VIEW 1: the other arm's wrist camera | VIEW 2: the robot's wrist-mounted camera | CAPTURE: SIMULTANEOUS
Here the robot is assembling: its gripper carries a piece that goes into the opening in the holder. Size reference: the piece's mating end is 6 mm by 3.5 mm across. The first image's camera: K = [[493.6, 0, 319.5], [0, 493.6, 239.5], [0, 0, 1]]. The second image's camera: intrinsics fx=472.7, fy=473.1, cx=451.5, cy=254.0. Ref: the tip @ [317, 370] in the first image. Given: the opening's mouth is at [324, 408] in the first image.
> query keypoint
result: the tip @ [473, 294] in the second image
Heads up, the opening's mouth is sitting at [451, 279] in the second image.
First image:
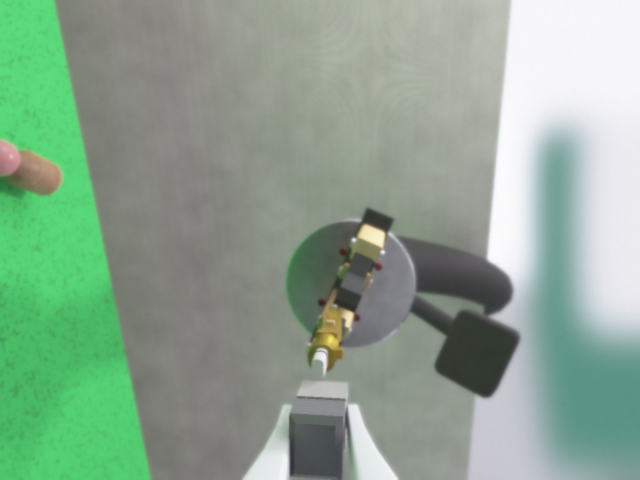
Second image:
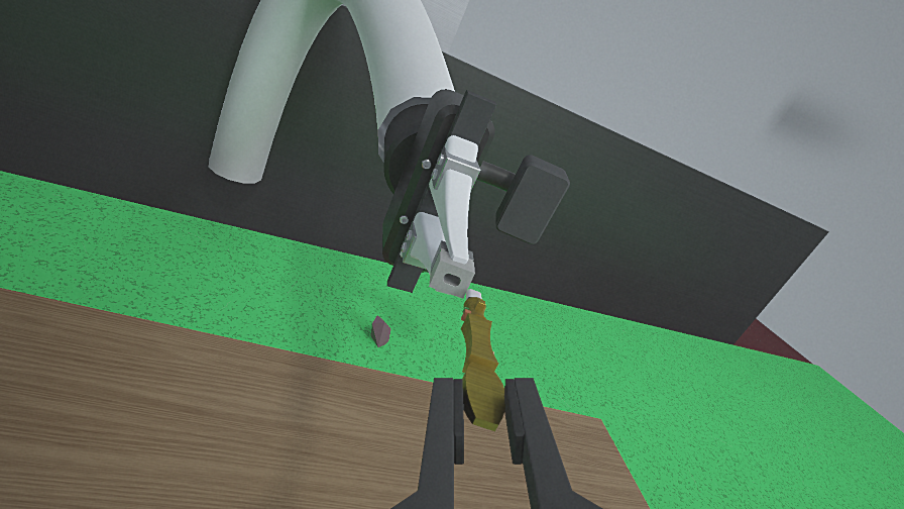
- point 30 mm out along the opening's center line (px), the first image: [333, 373]
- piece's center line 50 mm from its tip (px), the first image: [332, 328]
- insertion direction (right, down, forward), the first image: [-0.10, 0.05, -0.99]
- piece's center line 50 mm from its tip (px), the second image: [480, 369]
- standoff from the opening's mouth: 0.6 mm
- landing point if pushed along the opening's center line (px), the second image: [473, 293]
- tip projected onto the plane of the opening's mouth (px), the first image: [317, 370]

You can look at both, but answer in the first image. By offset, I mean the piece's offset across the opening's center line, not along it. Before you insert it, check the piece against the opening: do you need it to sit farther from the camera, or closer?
Farther

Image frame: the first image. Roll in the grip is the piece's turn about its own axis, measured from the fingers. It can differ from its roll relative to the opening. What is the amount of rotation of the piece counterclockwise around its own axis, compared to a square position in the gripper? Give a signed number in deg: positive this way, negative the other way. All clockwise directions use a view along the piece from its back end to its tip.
-22.2

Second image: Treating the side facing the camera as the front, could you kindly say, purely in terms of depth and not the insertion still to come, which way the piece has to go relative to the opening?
Toward the front
